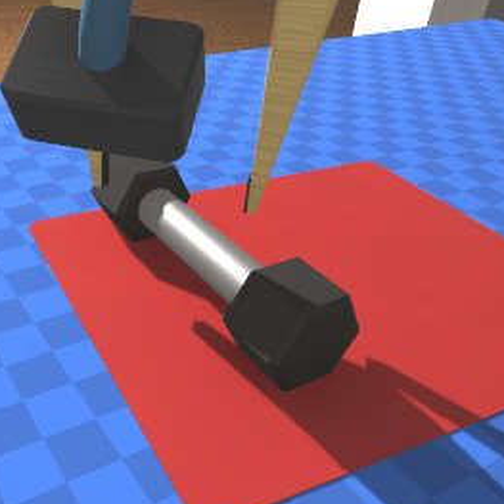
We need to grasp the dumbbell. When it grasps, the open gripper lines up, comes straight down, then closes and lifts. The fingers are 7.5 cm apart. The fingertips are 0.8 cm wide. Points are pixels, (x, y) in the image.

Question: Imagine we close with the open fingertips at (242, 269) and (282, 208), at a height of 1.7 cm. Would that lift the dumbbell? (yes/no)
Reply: no
